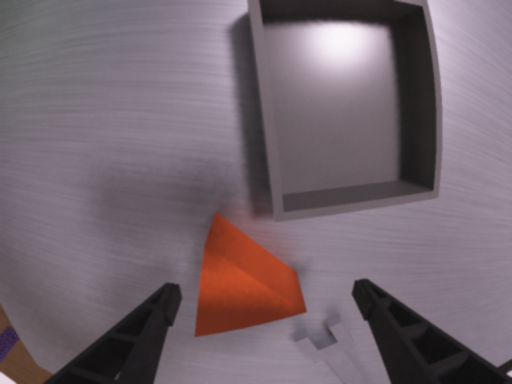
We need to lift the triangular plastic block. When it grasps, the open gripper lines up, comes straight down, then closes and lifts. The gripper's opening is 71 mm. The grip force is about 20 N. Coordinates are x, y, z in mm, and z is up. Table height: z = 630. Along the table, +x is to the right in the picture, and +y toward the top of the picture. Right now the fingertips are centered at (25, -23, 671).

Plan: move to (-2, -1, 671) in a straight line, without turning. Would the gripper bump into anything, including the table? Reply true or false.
false
